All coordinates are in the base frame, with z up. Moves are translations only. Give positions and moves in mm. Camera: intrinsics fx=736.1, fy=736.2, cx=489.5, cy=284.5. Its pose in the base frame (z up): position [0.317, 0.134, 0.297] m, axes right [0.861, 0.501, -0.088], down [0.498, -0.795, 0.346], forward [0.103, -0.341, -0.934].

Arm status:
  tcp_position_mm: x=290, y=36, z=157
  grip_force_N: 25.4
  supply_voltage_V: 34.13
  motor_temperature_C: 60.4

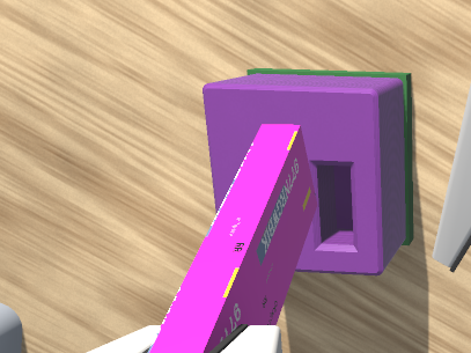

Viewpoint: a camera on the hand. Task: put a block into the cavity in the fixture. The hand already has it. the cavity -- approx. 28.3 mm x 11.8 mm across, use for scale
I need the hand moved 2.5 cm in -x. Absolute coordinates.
x=265, y=36, z=157
